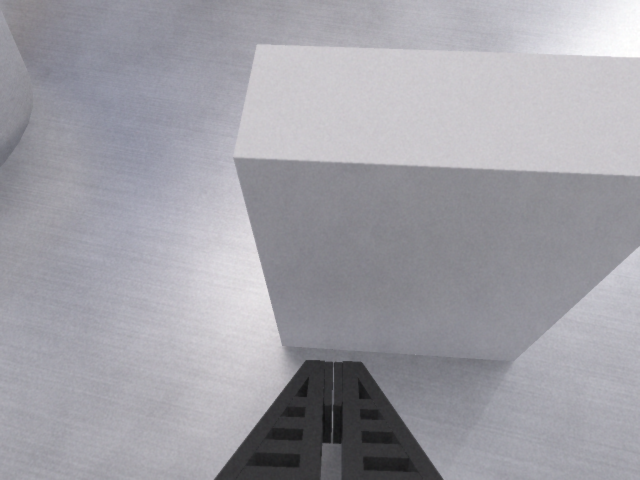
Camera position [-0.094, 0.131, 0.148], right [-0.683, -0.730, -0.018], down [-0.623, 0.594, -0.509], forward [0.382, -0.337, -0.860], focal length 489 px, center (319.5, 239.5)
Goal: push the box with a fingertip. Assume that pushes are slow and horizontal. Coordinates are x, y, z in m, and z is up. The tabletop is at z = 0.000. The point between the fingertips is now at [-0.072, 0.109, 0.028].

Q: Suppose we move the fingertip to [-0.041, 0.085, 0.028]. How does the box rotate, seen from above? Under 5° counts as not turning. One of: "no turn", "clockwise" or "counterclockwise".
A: clockwise

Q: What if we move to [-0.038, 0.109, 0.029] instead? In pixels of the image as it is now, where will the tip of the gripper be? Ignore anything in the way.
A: [244, 286]

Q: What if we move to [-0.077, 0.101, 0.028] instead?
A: [371, 368]
